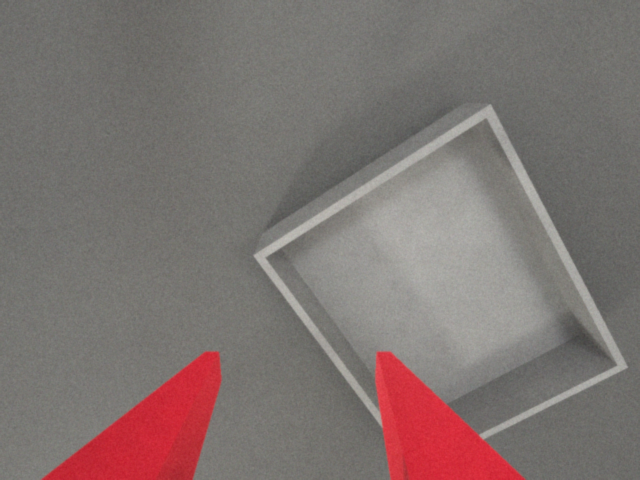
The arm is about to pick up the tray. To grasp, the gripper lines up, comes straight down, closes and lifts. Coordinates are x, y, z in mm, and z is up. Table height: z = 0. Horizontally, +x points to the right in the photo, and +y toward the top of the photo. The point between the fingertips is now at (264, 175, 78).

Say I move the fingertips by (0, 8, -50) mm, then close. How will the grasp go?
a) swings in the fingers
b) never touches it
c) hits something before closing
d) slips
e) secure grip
e

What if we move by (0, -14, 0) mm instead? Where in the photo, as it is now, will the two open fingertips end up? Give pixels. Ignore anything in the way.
(222, 395) and (374, 395)

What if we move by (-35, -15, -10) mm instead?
(147, 383) and (291, 383)

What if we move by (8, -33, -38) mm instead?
(257, 379) and (381, 379)

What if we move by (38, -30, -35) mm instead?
(316, 377) and (442, 376)

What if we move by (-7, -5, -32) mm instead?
(219, 336) and (352, 336)

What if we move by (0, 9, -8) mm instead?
(223, 335) and (374, 335)

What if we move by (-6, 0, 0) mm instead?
(205, 365) and (361, 365)
